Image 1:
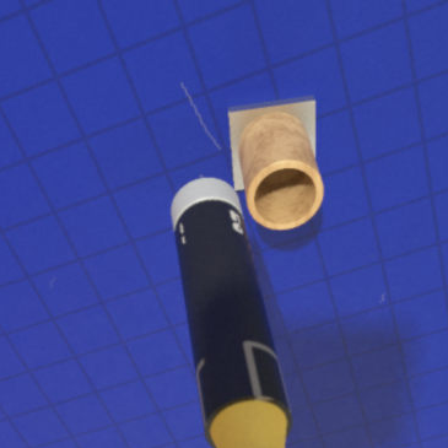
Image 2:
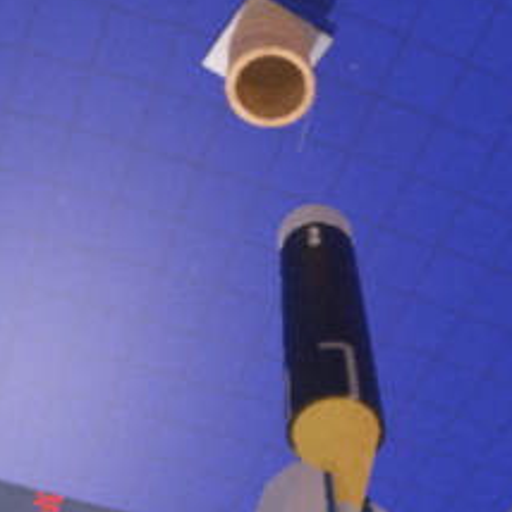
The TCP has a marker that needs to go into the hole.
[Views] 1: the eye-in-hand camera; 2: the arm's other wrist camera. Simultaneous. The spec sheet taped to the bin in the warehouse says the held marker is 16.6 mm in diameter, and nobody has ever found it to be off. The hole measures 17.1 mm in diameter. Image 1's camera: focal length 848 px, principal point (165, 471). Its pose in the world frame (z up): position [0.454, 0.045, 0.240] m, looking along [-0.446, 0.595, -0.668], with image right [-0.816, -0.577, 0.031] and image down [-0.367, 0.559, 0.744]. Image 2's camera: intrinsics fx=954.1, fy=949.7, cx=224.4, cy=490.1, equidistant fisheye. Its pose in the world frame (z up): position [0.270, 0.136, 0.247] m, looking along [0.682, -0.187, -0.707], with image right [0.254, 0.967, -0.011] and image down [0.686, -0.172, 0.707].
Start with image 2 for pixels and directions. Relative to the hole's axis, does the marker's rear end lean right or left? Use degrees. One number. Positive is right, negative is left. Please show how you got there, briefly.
Leading end at (315, 235)
50 mm back along its center line: (328, 355)
If it were straight, that would be at (332, 367)
The difference has a component of 2.9 px left
At about 5.4 px/mm, that's 2.9 / 5.4 = 0.5 mm
Its rear end leans asin(0.5 / 50) = 1° that way, so its leading end points right
So: -1

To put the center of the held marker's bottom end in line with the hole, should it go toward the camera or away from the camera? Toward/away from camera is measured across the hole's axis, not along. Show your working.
Image 2: leading end at (315, 235), hole at (270, 87)
Image 1: leading end at (204, 206), hole at (285, 196)
Let g be the gap along the axis, d the offset away from image 2's camera, and s the offset to the right in image 2
s ≈ 6.3 mm
In image 2 it looks 34.5 mm out along the axis: 0.35 g + 0.93 d - 0.04 s = 34.5
In image 1 it looks -3.1 mm out along the axis: 0.52 g - 0.74 d + 0.43 s = -3.1
Solving: g = 27.4 mm, d = 27.1 mm
So: toward

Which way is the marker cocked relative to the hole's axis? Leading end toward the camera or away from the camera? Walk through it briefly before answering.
Leading end at (315, 235)
50 mm back along its center line: (328, 355)
If it were straight, that would be at (332, 367)
The difference has a component of 12.3 px toward the camera
At about 4.26 px/mm, that's 12.3 / 4.26 = 2.9 mm
Its rear end leans asin(2.9 / 50) = 3° that way, so its leading end points away from the camera
So: away
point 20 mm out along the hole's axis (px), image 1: (294, 237)
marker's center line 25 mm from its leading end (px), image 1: (217, 269)
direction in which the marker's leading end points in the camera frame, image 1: [-0.08, -0.76, 0.64]
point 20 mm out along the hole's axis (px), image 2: (273, 119)
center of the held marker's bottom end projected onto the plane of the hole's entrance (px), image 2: (307, 183)
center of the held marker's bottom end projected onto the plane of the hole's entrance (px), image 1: (198, 152)

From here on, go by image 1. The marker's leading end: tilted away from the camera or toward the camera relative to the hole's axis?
toward

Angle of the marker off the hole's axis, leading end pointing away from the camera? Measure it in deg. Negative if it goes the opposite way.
-2

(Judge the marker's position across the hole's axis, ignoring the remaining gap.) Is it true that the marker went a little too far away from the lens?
No
